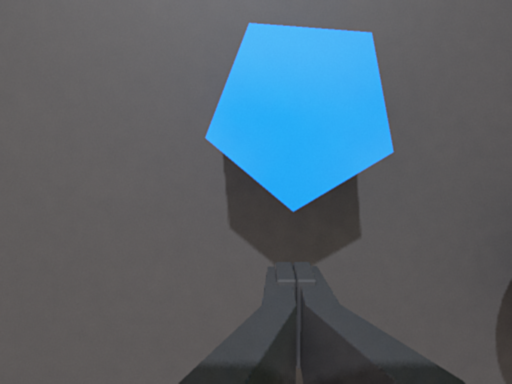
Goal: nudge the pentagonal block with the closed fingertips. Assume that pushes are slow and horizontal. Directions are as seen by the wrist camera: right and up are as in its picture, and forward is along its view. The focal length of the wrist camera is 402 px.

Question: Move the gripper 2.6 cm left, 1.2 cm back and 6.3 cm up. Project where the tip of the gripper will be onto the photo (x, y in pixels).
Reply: (202, 89)

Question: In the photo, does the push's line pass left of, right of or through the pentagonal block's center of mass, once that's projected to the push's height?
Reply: Left of it

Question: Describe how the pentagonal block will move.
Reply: It slides, and turns clockwise by about 65° (seen from above).
